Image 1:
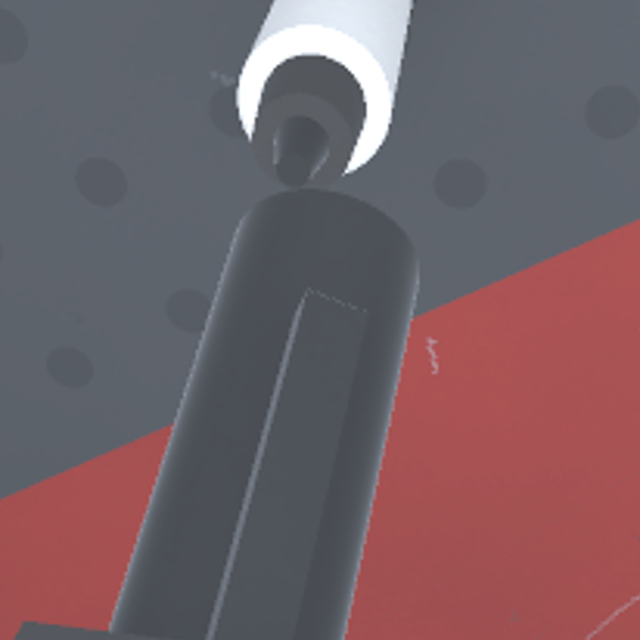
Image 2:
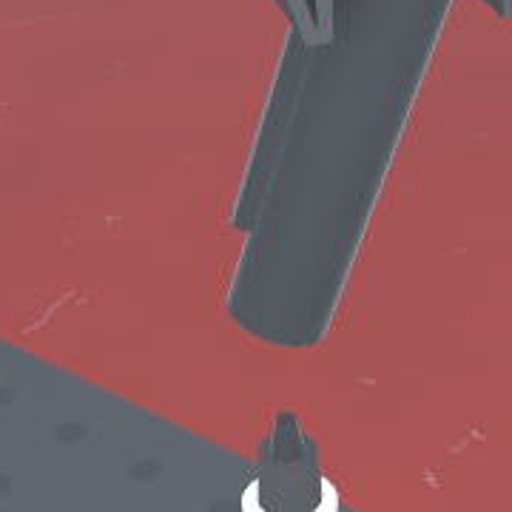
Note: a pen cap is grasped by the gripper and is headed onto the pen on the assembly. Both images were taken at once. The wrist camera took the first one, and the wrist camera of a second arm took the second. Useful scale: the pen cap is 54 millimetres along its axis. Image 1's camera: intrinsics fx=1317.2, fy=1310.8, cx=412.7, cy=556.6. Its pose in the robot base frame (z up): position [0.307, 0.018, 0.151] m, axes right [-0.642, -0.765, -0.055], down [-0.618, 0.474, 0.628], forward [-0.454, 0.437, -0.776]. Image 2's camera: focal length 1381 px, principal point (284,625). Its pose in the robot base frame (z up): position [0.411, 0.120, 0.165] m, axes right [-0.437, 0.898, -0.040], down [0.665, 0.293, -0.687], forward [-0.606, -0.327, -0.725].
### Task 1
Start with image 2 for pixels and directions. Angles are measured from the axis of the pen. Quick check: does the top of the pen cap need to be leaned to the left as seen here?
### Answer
Yes.

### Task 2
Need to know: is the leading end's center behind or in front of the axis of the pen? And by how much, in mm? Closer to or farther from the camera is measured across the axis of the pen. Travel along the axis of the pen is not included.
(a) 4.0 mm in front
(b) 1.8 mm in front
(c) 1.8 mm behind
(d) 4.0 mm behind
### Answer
d

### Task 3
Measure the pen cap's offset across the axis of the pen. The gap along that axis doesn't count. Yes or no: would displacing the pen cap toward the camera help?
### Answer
Yes

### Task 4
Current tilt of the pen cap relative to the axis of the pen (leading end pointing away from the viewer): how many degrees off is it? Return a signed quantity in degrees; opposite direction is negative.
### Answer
-2
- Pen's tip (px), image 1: (293,170)
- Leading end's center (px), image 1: (327,258)
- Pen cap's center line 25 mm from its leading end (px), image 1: (247,562)
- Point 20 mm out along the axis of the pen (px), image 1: (254,294)
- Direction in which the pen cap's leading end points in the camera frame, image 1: [0.15, -0.84, 0.53]
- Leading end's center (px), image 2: (276,316)
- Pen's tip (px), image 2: (285,418)
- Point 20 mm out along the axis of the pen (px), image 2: (279,283)
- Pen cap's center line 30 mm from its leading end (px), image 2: (355,86)
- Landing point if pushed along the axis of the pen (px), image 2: (280,399)
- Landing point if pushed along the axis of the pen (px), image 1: (345,183)
